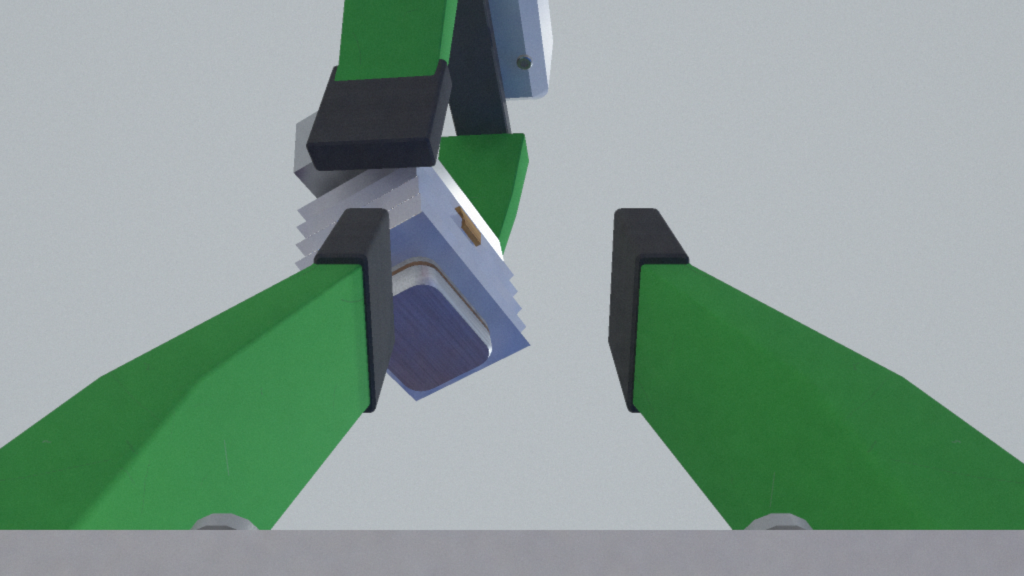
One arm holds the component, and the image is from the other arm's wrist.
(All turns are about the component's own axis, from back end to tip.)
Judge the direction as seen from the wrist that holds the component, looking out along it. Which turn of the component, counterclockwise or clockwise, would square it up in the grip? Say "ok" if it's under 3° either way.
Counterclockwise
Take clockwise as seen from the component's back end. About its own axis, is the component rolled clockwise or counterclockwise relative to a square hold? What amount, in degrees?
19° clockwise
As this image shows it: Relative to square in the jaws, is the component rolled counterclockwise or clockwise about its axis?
Counterclockwise
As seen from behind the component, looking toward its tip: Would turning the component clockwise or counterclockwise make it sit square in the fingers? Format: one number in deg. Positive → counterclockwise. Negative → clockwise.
19
